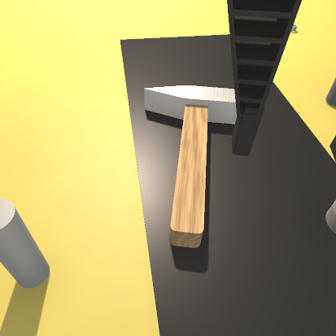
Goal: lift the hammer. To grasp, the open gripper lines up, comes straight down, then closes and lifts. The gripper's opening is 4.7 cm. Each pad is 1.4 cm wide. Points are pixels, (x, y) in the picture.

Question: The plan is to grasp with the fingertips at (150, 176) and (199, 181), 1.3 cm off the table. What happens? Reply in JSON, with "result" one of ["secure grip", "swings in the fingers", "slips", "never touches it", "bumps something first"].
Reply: {"result": "bumps something first"}
